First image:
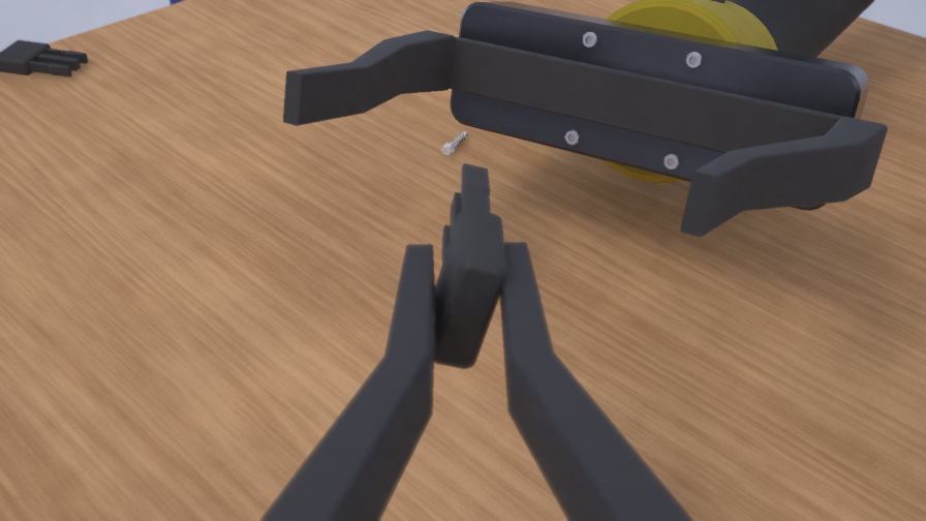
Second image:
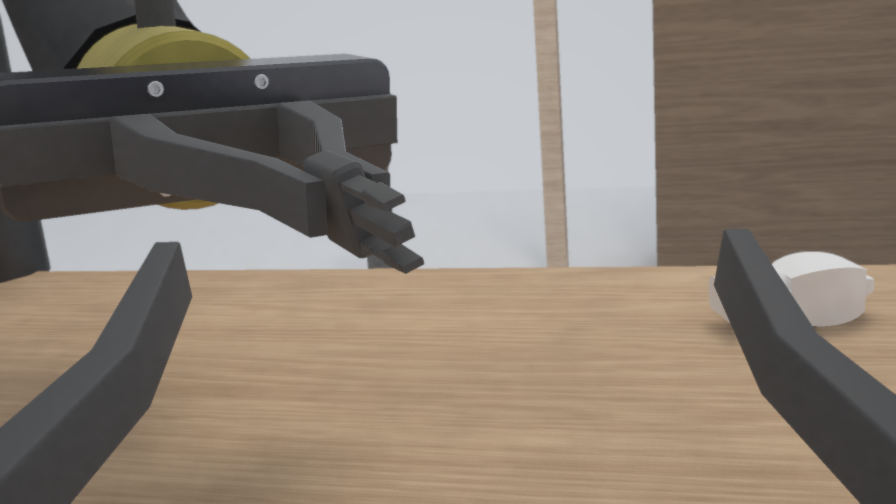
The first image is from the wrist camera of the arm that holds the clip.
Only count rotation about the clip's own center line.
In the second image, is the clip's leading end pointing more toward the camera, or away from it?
Toward
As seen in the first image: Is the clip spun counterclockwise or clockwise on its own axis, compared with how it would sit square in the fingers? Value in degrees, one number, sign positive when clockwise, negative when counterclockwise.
16
